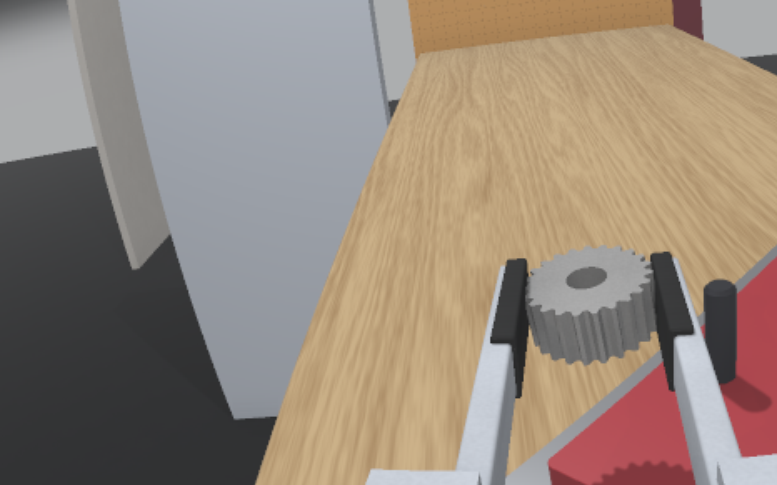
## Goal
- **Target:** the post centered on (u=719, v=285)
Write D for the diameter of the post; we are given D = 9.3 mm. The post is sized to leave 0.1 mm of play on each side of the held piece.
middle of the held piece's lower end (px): (595, 325)
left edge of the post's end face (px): (707, 285)
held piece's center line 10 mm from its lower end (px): (588, 290)
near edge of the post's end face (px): (721, 290)
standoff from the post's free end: 8.5 mm
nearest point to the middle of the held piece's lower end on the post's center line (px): (719, 257)
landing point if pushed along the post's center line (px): (598, 355)
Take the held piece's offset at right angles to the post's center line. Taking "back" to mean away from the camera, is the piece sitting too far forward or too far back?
too far forward
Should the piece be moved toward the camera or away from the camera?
away from the camera
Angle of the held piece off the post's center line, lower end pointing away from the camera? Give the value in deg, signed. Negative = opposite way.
4
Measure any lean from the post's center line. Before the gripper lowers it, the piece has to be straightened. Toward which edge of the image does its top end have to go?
Right
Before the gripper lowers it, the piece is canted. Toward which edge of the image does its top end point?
Left
